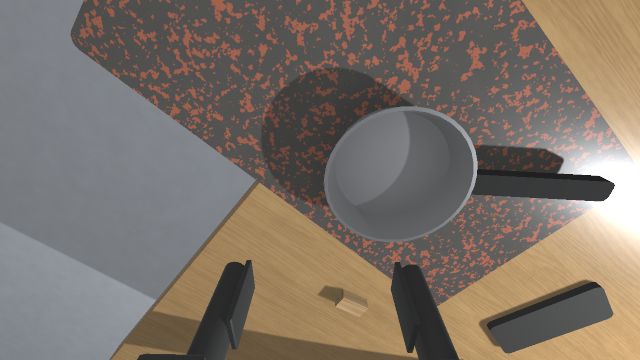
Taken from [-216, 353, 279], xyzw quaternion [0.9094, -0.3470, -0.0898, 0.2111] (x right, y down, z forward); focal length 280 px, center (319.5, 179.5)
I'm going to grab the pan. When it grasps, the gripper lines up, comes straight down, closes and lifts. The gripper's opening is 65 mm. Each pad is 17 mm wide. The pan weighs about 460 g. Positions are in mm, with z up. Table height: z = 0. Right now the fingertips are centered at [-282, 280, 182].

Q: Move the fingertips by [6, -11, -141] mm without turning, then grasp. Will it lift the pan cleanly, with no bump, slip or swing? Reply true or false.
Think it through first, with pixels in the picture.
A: Open fingertips: [301, 163] and [371, 164]
Their height above the table: 41 mm
Way in: clear.
Between the pads: nothing. They close 3 mm short of it.
Answer: false

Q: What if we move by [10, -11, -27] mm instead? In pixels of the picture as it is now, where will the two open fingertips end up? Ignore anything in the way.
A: [290, 239] and [407, 241]

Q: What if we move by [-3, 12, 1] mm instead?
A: [229, 263] and [372, 265]
